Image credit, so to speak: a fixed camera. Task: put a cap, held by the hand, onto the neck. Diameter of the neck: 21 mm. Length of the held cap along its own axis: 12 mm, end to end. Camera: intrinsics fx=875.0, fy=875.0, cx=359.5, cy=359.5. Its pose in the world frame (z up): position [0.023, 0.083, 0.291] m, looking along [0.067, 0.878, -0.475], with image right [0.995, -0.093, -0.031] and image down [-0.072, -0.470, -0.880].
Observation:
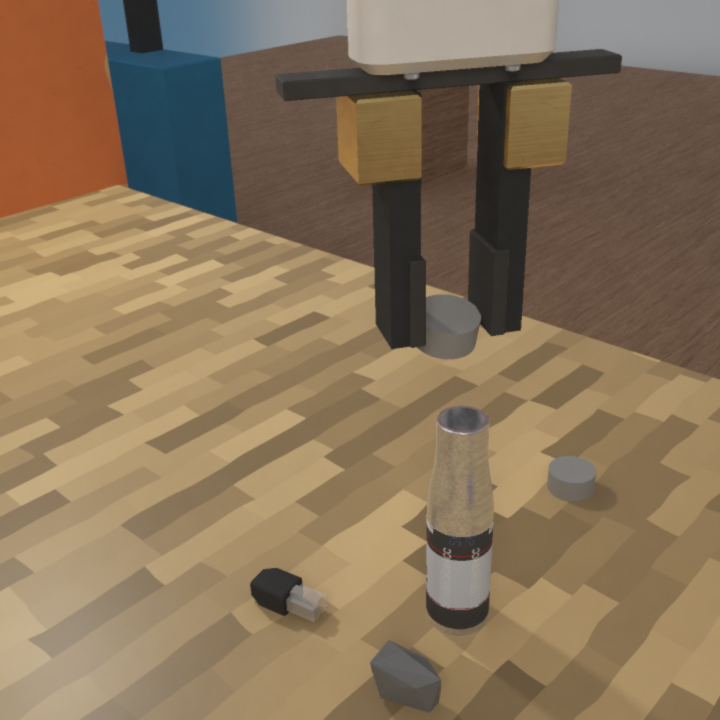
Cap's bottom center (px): [443, 339]
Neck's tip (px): [462, 418]
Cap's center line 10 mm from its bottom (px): [447, 318]
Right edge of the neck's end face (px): [488, 419]
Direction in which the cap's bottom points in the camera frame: [-0.08, 0.76, 0.64]
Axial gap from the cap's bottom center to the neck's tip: 33 mm
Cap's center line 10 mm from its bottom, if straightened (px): [443, 315]
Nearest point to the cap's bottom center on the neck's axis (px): [464, 345]
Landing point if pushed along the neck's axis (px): [442, 411]
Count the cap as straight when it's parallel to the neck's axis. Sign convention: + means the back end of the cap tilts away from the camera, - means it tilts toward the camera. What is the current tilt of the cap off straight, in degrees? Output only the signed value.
-11
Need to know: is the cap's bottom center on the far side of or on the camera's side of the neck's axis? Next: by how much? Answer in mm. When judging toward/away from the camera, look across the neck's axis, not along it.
Far side, 5 mm
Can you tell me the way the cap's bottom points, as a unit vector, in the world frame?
[-0.09, 0.21, -0.97]
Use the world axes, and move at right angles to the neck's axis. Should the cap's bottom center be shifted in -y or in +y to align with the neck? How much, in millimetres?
-y, 7 mm
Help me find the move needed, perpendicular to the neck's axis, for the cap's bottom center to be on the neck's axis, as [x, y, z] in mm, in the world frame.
[7.0, -6.6, 0.0]
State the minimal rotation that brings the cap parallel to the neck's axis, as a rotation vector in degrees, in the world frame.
[-12, -5, 0]
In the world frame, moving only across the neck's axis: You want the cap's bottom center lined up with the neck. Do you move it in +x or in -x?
+x
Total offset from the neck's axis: 10 mm
